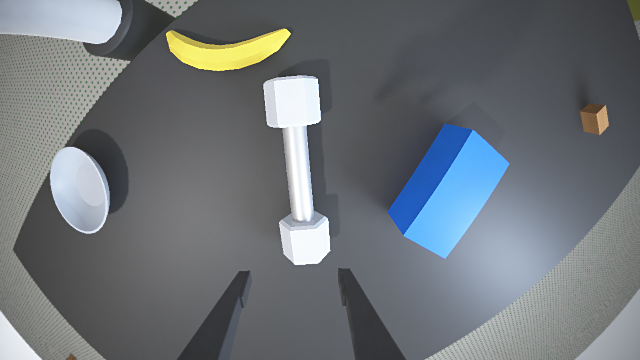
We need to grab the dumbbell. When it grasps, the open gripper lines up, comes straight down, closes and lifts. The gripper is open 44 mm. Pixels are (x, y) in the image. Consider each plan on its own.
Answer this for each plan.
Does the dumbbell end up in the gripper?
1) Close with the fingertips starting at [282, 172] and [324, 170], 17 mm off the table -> Yes.
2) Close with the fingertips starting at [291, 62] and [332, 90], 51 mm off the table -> No.
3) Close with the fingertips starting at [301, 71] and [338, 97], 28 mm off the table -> No.
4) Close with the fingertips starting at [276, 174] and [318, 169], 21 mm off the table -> Yes.
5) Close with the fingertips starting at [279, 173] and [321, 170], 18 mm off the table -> Yes.
